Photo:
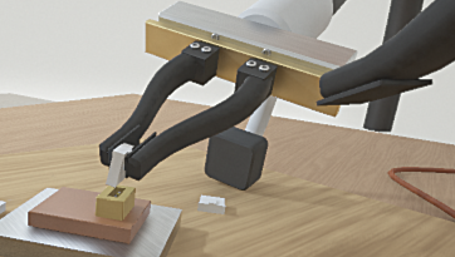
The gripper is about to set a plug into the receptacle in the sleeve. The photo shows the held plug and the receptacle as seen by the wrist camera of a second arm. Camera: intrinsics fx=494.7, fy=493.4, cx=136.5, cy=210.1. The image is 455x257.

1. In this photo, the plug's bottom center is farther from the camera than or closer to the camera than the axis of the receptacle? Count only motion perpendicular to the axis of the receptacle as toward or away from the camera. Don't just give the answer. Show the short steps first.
Bottom at (115, 181), receptacle at (116, 192)
Gap along the axis ≈ 6.3 mm
Pushed straight in, it lands at (114, 194)
Its miss has a component of 2.3 px closer to the camera
Scale that way ≈ 0.63 px/mm
Offset = 2.3 / 0.63 = 3.7 mm
Final answer: Closer

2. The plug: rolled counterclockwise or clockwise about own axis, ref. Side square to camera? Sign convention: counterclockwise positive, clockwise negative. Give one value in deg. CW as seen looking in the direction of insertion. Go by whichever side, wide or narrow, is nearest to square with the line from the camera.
-12

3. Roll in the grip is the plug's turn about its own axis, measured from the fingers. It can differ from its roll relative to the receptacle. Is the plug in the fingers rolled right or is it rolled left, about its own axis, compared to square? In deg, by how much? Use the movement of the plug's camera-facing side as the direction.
Right, 19°

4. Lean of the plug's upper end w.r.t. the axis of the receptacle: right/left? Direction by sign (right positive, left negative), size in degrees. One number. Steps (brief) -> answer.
Bottom at (115, 181)
10 mm back along its center line: (120, 162)
If it were straight, that would be at (116, 161)
The difference has a component of 3.5 px right
At about 2.1 px/mm, that's 3.5 / 2.1 = 1.7 mm
Its upper end leans asin(1.7 / 10) = 10° that way, so its bottom points left
Final answer: +10

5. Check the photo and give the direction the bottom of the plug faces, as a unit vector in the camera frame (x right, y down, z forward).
[-0.25, 0.89, 0.39]
